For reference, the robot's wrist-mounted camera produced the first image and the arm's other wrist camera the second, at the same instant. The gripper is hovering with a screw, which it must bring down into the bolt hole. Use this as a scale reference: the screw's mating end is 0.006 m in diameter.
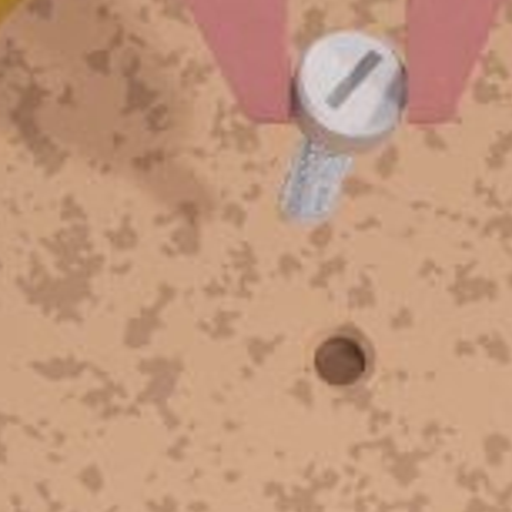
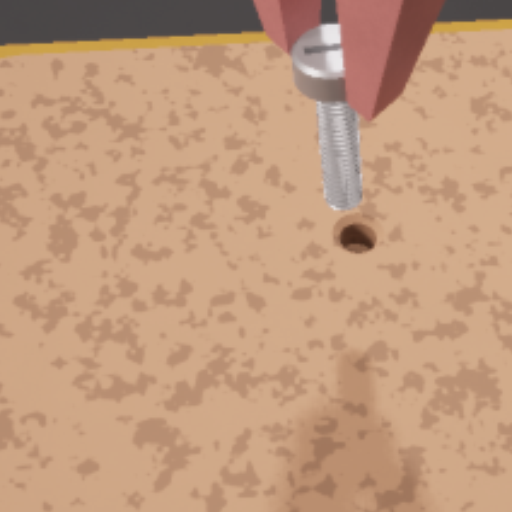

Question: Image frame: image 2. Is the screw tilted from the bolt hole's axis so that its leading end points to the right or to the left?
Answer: right

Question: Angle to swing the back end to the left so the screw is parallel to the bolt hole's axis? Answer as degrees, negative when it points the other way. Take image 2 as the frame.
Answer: -7

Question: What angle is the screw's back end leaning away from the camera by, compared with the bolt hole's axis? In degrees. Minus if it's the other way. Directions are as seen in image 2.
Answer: 6

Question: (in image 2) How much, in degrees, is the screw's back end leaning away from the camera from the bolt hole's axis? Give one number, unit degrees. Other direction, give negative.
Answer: 6

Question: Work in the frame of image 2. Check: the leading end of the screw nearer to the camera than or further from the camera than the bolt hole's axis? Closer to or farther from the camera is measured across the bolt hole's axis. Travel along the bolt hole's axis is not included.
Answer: nearer

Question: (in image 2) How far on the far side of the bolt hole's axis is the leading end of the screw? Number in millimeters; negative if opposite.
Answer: -11.3
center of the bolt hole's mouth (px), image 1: (340,358)
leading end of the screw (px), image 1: (303,199)
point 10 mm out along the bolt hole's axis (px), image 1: (343,328)
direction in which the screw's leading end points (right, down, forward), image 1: [-0.22, 0.18, 0.96]
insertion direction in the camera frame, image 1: [-0.06, 0.19, 0.98]
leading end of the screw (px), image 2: (343,198)
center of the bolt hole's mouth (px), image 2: (358,233)
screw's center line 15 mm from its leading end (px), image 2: (338,121)
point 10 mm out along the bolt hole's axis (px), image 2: (362,195)
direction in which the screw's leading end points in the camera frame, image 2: [0.05, 0.57, 0.82]
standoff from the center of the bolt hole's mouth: 22.3 mm
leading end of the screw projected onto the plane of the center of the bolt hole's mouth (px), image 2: (337,284)
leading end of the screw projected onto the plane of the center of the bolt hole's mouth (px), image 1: (300,277)

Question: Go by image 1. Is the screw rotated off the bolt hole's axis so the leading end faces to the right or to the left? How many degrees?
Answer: left, 9 degrees

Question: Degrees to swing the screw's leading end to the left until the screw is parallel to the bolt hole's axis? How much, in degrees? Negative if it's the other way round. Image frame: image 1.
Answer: -9

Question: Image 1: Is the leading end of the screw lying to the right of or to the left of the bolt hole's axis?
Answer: left

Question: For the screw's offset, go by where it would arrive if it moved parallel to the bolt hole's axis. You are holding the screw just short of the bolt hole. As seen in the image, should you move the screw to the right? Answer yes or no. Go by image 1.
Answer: Yes
